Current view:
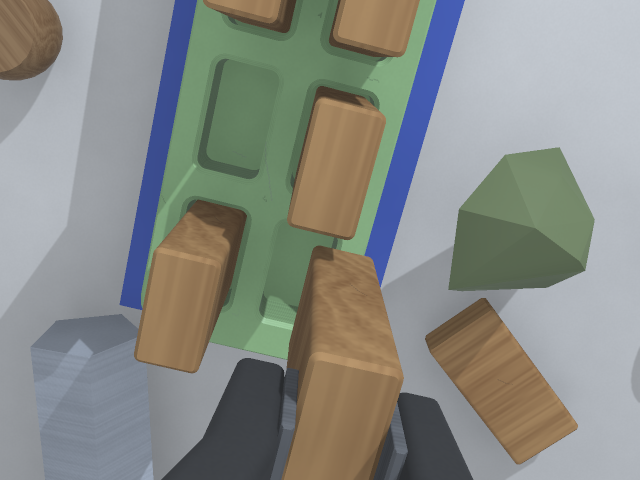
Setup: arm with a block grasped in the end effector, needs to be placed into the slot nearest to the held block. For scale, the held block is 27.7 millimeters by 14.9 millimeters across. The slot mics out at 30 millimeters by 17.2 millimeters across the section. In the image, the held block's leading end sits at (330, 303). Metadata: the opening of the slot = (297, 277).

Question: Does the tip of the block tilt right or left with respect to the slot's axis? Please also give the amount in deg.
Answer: 0 degrees

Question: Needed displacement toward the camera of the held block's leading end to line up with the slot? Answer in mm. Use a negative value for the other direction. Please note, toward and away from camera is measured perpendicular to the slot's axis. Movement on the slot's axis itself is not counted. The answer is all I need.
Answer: -3
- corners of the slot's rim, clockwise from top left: (280, 220), (340, 235), (314, 331), (256, 317)
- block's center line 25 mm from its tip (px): (332, 347)
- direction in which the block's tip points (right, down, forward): [0.00, -0.27, 0.96]
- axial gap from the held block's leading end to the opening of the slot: 28 mm
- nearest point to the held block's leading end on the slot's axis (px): (294, 314)
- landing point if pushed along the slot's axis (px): (328, 267)
